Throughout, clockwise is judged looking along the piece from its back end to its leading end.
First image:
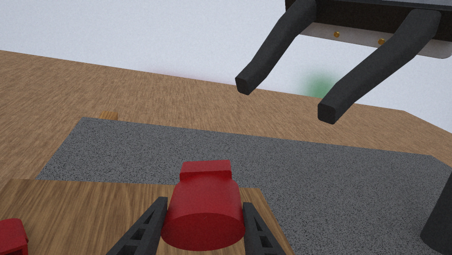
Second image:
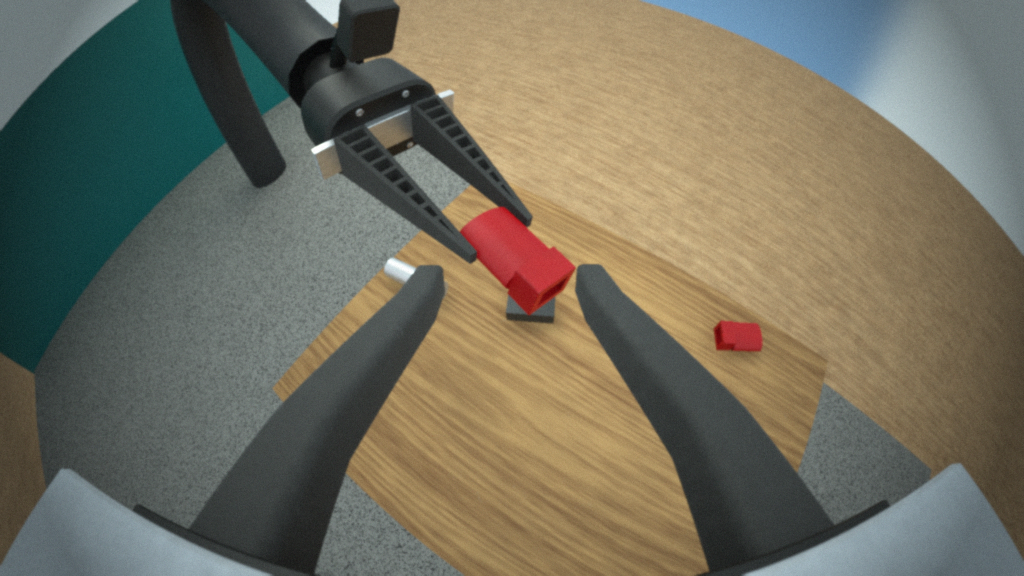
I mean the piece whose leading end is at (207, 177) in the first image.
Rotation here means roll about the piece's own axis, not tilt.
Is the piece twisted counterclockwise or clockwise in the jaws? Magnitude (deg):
counterclockwise, 7°

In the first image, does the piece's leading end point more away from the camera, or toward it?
away
